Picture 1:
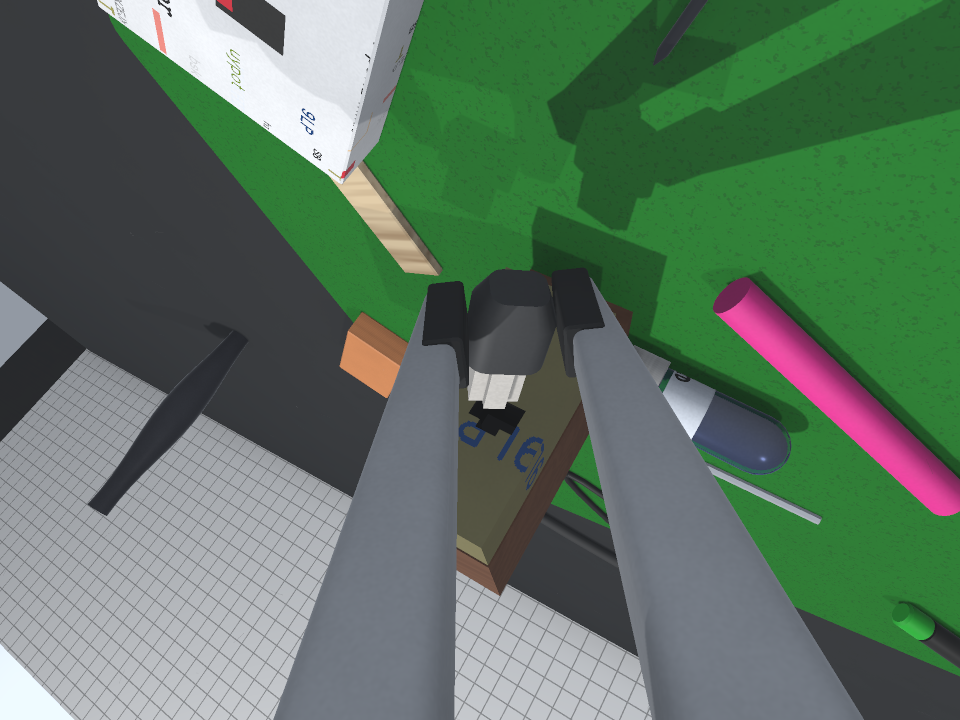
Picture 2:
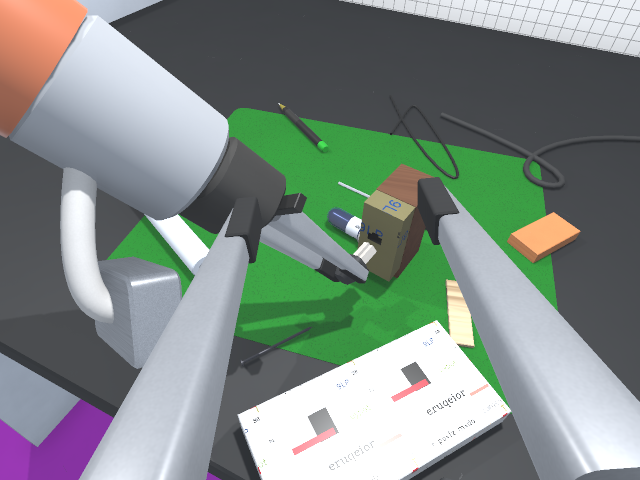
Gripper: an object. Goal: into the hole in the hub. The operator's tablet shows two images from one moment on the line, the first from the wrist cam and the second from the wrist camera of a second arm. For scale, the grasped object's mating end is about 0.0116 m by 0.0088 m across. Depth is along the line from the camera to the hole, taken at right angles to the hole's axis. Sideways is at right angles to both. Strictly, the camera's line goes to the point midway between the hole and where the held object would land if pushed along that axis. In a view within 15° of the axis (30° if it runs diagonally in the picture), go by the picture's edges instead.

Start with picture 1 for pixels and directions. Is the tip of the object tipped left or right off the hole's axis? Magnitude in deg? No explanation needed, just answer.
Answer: Left, 15 degrees
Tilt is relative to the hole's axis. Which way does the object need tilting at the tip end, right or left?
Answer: Right
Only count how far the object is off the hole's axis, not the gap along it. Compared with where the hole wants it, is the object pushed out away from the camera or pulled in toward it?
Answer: Pushed out
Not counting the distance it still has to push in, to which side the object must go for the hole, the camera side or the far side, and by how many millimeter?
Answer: To the camera side, 2 mm.
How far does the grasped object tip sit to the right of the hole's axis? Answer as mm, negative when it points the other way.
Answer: 0
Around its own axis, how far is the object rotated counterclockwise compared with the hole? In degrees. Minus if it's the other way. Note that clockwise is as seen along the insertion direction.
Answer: 34
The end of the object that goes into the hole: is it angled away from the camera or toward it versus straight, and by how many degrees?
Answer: Toward the camera, 8°
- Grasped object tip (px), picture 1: [491, 390]
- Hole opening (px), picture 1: [497, 412]
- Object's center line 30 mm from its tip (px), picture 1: [515, 303]
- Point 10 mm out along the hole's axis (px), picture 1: [493, 394]
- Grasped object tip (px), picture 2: [370, 247]
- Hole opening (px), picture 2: [374, 238]
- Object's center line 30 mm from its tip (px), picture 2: [345, 275]
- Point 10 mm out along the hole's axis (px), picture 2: [368, 246]
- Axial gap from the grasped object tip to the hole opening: 9 mm
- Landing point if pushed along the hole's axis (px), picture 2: [375, 240]
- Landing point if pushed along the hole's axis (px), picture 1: [494, 405]
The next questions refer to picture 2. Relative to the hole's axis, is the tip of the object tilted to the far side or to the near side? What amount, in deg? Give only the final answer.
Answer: Near side, 17 degrees
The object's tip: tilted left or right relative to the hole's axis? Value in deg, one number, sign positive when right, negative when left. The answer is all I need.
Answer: 0
